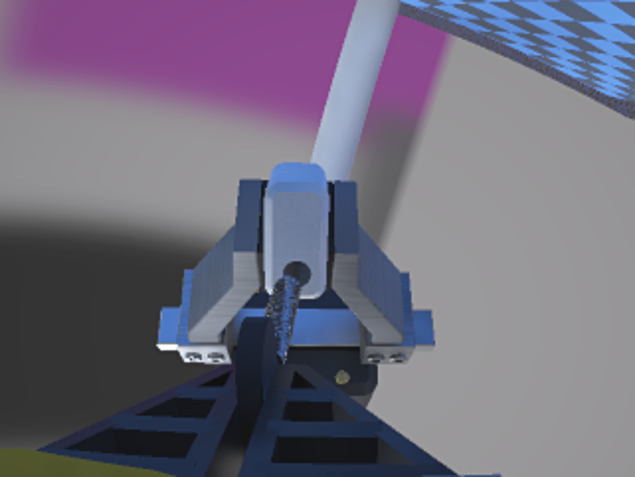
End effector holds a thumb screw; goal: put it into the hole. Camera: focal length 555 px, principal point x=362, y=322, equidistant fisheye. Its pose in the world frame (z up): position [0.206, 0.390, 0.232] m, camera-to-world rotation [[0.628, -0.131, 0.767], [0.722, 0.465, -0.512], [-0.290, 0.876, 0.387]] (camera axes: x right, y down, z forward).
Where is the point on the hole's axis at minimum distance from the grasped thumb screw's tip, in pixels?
x=296, y=289

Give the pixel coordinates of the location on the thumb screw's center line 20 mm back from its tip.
x=275, y=331

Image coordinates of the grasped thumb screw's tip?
x=287, y=288

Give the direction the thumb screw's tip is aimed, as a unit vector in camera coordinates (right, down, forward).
[-0.01, -0.44, 0.90]

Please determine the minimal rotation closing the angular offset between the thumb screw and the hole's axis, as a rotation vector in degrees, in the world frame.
[0, 0, -5]

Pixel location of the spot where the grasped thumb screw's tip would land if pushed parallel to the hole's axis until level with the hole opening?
x=288, y=273

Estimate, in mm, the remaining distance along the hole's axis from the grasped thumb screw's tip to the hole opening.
8.5 mm

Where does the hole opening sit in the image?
x=296, y=274

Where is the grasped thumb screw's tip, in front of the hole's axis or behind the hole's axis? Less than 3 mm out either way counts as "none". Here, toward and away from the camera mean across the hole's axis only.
none

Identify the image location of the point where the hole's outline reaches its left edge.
x=282, y=273

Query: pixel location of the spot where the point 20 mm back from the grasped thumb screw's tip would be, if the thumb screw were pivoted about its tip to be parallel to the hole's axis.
x=285, y=333

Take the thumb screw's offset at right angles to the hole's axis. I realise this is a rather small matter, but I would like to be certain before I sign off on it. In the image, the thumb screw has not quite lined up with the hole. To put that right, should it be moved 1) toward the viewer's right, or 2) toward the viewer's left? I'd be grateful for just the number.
1

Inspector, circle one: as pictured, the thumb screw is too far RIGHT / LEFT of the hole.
Left

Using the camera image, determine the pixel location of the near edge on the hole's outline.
x=297, y=261

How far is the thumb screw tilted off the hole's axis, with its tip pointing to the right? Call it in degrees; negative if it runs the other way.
5

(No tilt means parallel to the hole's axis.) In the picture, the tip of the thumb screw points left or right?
right

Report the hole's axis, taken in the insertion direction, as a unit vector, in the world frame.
[0.68, -0.74, -0.03]

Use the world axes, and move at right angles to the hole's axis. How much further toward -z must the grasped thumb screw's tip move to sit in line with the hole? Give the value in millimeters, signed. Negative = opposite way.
0.1

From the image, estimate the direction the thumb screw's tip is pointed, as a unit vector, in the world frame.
[0.74, -0.67, -0.03]

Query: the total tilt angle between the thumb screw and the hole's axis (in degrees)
5
